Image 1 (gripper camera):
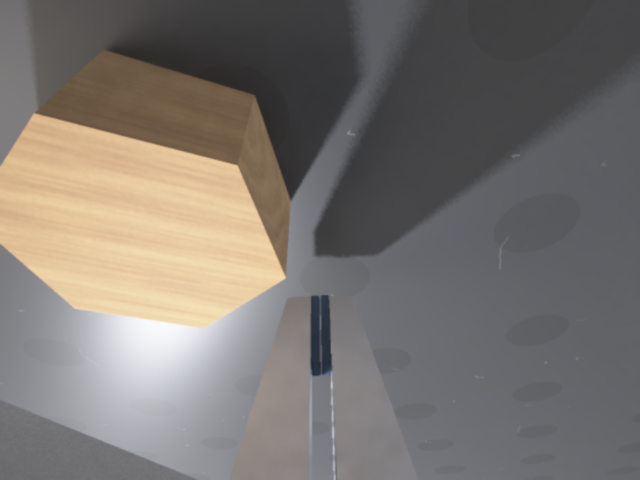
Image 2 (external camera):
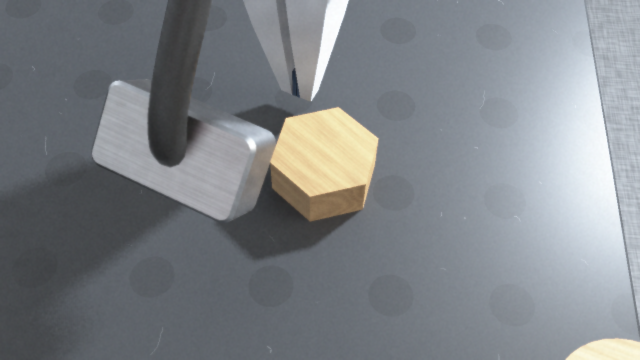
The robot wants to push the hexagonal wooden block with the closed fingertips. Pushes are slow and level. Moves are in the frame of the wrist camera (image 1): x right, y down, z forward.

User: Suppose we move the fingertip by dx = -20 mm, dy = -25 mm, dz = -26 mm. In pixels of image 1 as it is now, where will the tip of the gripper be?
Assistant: [224, 202]

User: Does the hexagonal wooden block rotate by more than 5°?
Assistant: Yes
